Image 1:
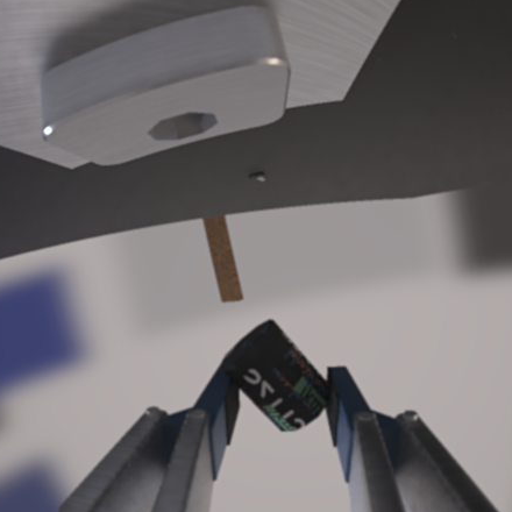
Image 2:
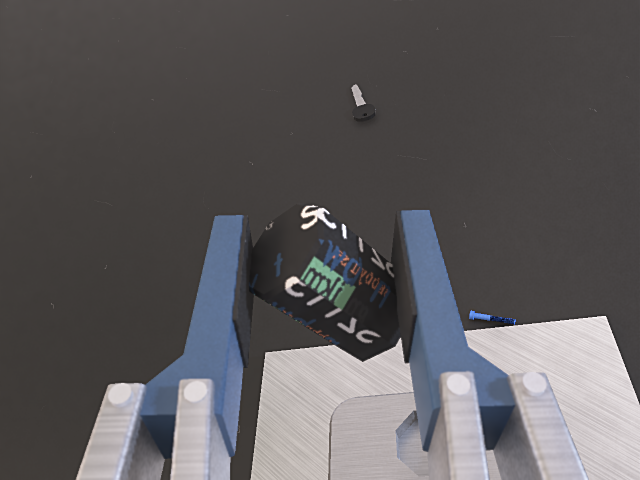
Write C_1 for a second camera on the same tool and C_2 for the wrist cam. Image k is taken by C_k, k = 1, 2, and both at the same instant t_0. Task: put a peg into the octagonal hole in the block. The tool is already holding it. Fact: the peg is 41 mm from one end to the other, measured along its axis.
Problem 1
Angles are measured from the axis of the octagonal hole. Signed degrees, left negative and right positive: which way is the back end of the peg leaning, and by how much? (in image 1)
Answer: +27°

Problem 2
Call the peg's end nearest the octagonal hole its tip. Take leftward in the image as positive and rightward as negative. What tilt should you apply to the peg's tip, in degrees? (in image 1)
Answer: -27°

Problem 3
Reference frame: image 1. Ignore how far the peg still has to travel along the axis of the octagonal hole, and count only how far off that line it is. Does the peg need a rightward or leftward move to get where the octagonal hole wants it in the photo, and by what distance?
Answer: Leftward, 6.0 mm

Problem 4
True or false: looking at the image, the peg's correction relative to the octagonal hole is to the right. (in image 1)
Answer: False
